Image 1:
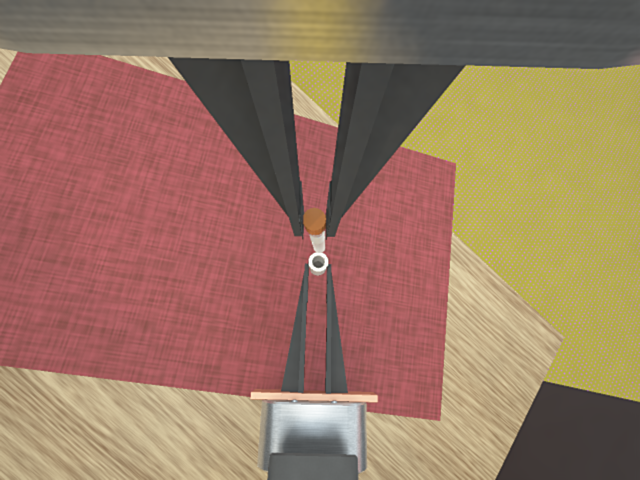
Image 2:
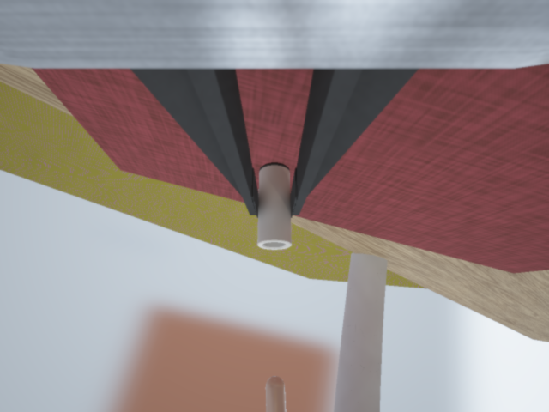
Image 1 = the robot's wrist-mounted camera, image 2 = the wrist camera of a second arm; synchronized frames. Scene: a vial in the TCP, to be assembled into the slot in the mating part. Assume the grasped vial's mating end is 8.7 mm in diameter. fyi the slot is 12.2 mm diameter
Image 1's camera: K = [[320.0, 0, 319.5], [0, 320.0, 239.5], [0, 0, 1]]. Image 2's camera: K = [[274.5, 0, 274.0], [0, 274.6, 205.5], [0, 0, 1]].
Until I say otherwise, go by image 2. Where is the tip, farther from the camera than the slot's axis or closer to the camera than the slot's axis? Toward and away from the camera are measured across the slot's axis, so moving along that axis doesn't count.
Farther

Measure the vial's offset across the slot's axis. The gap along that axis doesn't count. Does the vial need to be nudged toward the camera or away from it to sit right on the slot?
Toward it
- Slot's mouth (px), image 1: (318, 261)
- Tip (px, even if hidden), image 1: (319, 248)
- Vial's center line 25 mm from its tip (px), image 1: (318, 243)
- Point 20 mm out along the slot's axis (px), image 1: (318, 259)
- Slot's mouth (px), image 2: (274, 245)
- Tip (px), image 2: (274, 376)
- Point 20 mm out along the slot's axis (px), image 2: (274, 283)
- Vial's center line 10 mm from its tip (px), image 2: (275, 402)
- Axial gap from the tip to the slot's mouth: 60.9 mm
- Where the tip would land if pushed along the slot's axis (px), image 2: (274, 247)
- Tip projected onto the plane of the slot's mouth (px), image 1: (318, 258)

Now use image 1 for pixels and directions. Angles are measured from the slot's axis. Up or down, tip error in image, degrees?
Up 2°

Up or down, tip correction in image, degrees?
Down 2°

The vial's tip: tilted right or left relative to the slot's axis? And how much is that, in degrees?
3 deg right

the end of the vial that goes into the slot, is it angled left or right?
right
